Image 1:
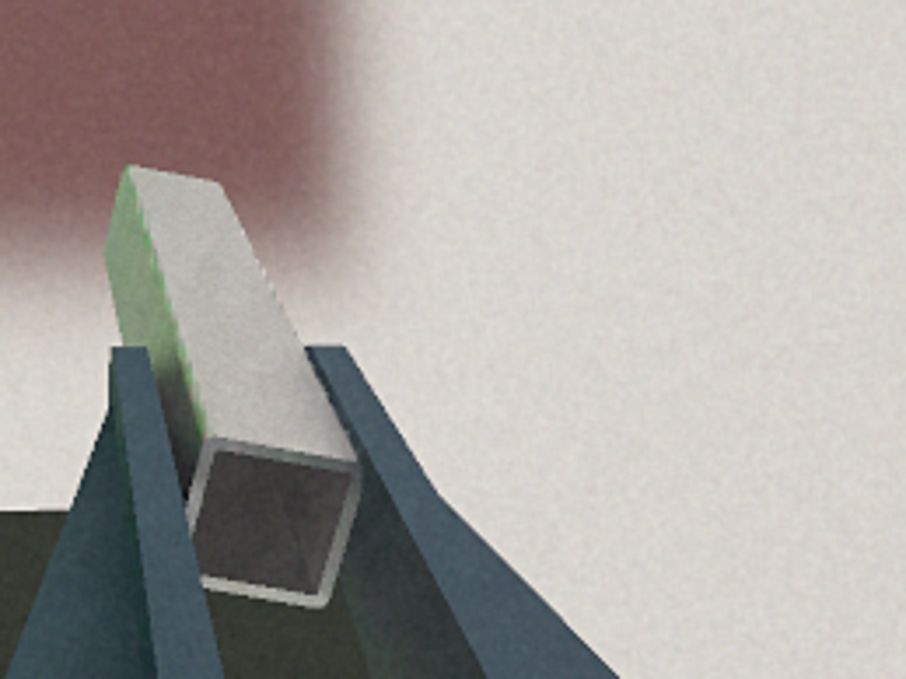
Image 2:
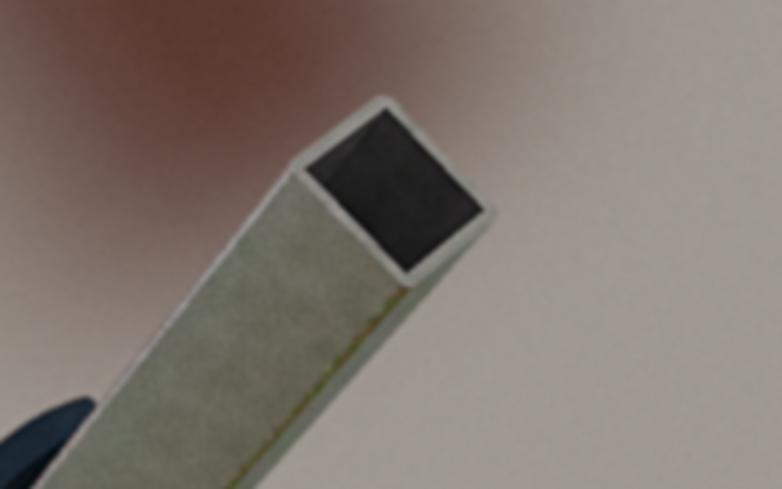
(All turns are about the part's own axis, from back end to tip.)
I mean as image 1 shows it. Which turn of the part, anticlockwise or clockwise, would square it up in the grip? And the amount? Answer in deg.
12 deg anticlockwise

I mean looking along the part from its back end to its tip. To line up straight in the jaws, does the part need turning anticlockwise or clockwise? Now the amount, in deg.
12 deg anticlockwise
